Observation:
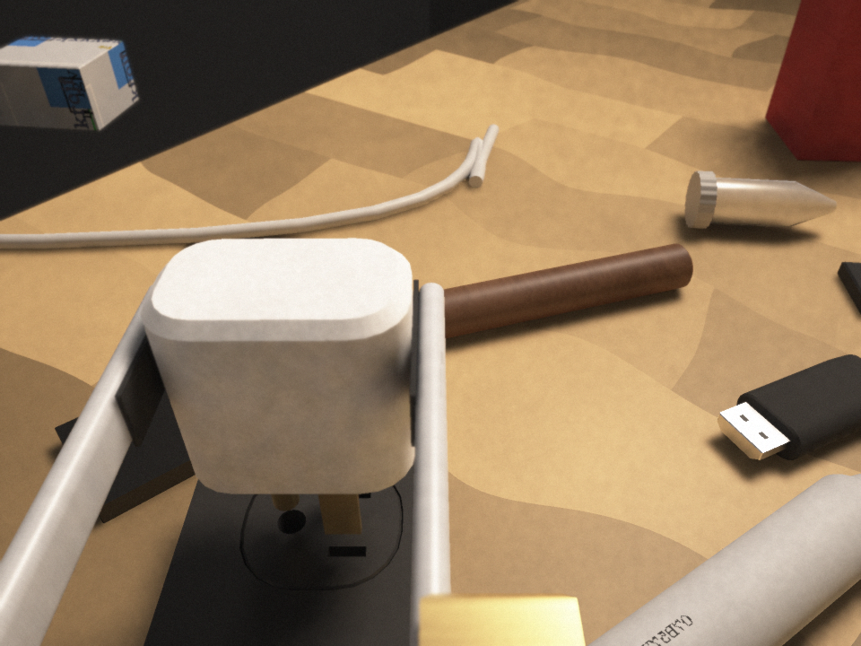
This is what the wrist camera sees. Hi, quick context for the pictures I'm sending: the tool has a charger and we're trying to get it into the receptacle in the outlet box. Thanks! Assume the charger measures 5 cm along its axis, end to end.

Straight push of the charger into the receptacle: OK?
Yes. It's lined up and straight, so slide it straight in.
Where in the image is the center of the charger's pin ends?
(319, 501)
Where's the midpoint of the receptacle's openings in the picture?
(323, 521)
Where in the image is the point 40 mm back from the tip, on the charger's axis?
(289, 332)
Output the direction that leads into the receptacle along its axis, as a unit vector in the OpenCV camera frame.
[0.01, 0.78, 0.63]
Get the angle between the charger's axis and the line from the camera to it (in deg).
37.5°
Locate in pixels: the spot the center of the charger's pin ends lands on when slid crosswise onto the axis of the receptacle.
(319, 500)
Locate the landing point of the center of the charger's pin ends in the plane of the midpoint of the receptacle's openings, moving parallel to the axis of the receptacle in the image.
(322, 522)
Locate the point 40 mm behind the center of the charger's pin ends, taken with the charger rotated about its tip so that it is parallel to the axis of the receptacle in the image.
(289, 332)
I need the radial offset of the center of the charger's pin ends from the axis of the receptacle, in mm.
0.2 mm
